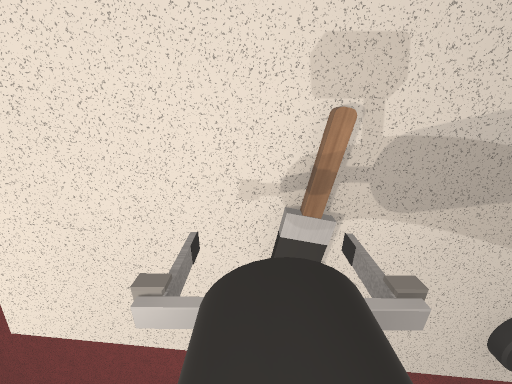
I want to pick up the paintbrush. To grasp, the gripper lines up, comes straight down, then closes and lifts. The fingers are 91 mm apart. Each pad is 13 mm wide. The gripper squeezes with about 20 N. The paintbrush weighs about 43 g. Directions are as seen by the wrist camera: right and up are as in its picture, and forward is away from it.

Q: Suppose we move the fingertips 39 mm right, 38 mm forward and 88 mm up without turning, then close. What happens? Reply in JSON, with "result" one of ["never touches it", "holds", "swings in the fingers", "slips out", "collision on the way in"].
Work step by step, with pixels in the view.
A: Open fingertips: (259, 121) and (371, 123)
Their height above the table: 5 mm
Way in: clear.
The fingers overlap it by 7 mm from their tips.
Width at the pads: 17 mm
Once gripped, the pads press on it head-on.
Weight: about 43 g
Center of mass: (309, 217), 88 mm horizontally from the middle of where it's gripped
The pads can hold that.
Answer: {"result": "holds"}

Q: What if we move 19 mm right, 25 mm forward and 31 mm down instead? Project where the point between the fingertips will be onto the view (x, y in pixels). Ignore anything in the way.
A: (293, 274)

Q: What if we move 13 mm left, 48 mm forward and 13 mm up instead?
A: (252, 212)
